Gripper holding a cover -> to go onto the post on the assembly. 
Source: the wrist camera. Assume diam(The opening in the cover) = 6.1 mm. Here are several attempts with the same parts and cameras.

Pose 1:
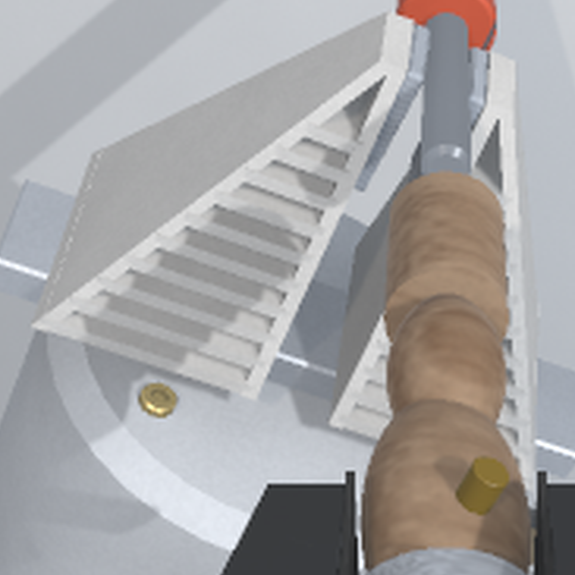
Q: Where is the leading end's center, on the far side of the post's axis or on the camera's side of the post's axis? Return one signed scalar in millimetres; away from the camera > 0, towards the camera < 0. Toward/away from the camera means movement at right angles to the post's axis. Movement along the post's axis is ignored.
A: 0.0
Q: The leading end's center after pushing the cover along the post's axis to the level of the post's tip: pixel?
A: (446, 170)
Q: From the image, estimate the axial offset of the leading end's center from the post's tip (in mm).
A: 9.4

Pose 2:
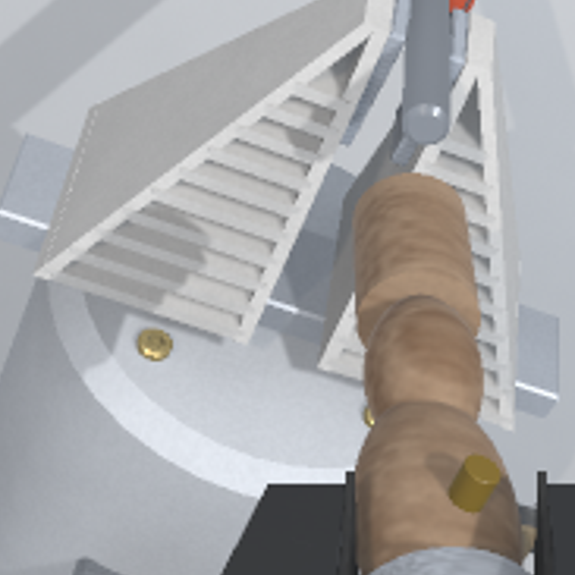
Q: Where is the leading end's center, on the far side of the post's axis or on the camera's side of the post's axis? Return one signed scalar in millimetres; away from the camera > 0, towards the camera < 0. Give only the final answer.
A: -1.5
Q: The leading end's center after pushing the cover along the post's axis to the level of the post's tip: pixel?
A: (412, 117)
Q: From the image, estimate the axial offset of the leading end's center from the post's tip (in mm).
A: 19.9

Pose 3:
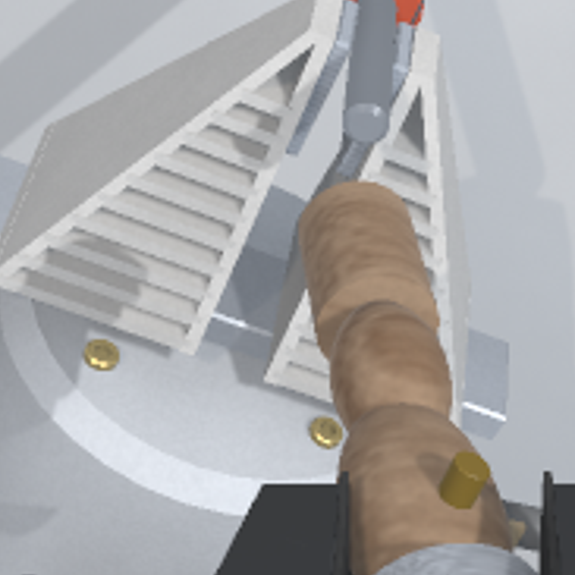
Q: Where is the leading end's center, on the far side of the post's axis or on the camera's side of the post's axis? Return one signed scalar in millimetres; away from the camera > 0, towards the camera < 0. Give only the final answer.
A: -1.2
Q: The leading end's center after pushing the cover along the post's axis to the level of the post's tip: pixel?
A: (364, 117)
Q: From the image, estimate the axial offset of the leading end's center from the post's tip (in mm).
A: 23.9

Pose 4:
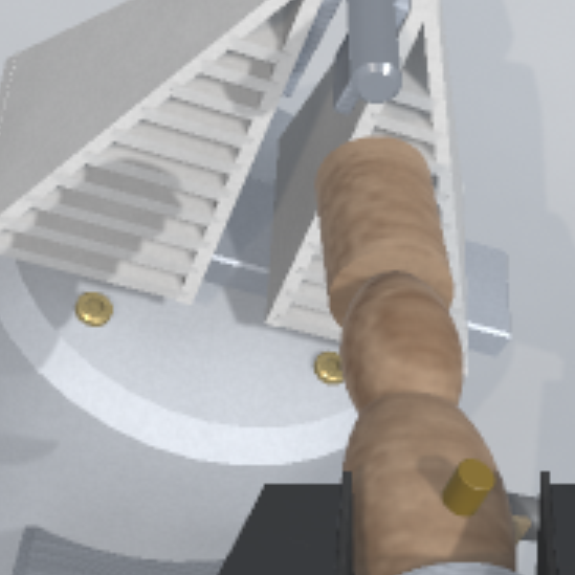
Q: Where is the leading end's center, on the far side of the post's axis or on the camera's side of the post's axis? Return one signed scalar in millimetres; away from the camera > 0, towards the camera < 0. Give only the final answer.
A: 0.4
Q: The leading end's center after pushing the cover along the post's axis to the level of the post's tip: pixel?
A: (366, 90)
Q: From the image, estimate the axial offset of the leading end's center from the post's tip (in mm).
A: 15.6

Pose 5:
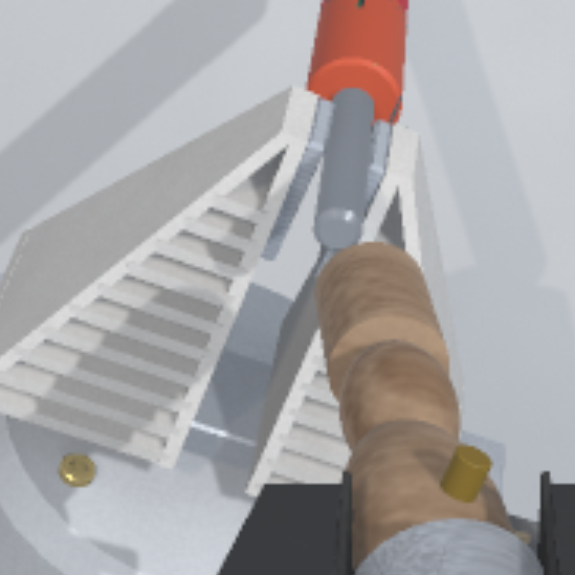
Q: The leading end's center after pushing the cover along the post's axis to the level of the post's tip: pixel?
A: (374, 236)
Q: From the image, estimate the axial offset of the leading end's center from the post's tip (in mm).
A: 11.7

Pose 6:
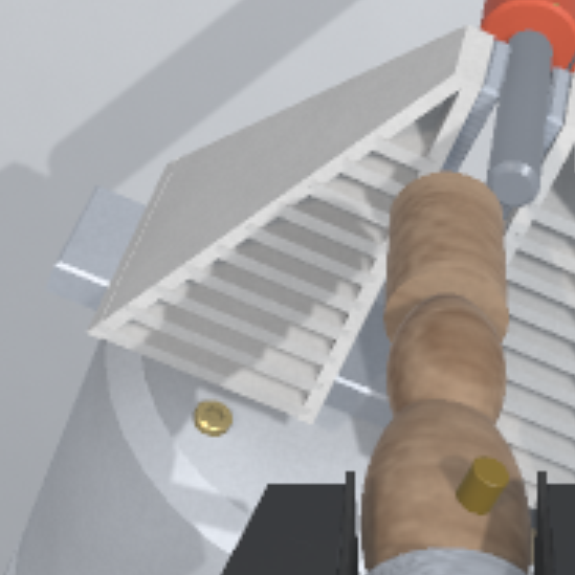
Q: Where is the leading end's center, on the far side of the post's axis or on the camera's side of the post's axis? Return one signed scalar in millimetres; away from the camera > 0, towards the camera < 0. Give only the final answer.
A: 4.1
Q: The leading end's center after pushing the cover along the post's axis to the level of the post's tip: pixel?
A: (447, 212)
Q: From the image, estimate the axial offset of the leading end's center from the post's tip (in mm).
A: 1.1
